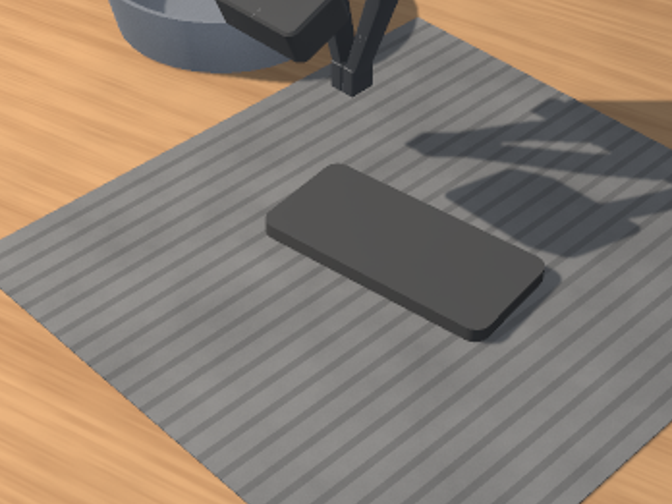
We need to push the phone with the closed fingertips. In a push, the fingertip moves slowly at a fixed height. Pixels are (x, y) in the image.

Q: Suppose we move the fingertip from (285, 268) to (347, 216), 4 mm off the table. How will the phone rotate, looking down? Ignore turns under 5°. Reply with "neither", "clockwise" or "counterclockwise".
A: clockwise
